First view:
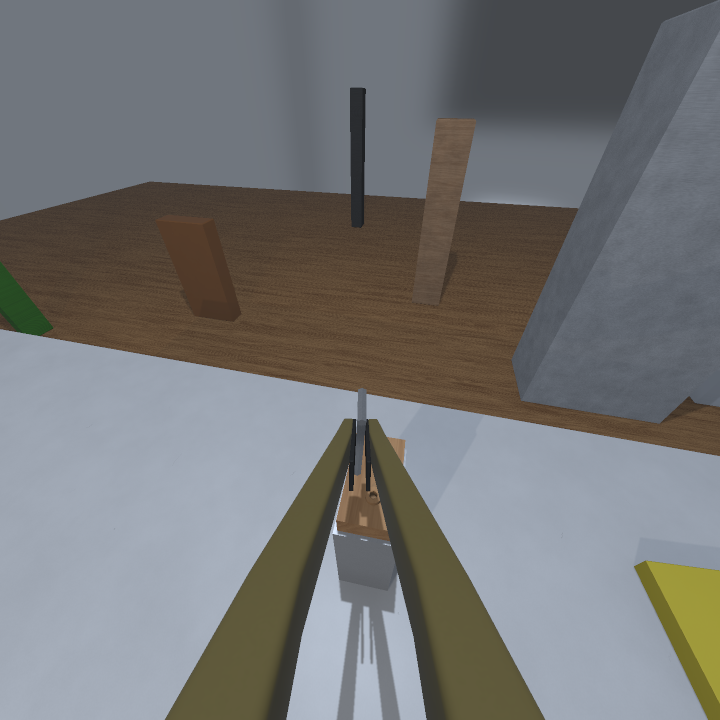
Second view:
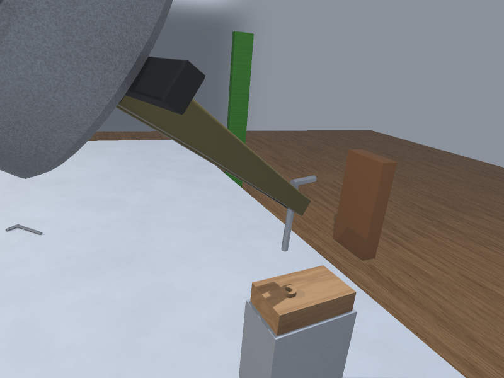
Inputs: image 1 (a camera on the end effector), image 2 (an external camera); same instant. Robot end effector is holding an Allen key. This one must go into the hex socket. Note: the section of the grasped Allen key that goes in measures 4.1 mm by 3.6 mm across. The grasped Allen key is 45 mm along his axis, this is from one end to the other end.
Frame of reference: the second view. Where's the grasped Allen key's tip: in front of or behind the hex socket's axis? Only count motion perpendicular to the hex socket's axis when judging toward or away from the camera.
Behind
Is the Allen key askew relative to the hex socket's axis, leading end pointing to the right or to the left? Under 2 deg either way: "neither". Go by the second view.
neither
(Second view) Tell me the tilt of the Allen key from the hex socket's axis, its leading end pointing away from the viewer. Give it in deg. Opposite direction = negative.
2
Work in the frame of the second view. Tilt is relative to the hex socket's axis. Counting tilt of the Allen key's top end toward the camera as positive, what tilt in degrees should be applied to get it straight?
-2°
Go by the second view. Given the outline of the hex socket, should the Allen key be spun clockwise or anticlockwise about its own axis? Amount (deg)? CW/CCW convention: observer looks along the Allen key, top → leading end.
Hard to tell from this view: somewhere between 14 deg clockwise and 18 deg anticlockwise. I'd look again from closer, or from another side.
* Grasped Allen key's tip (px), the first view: [357, 472]
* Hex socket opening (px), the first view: [373, 494]
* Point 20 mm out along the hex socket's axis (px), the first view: [375, 476]
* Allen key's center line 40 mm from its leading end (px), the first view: [361, 423]
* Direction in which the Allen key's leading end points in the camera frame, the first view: [-0.05, 0.75, 0.66]
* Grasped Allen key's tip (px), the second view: [284, 250]
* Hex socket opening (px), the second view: [289, 289]
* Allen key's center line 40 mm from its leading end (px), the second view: [294, 188]
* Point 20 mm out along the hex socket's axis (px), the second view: [293, 259]
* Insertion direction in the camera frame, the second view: [-0.08, 0.94, 0.34]
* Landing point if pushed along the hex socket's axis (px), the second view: [280, 280]
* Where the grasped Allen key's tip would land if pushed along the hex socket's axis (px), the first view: [357, 492]
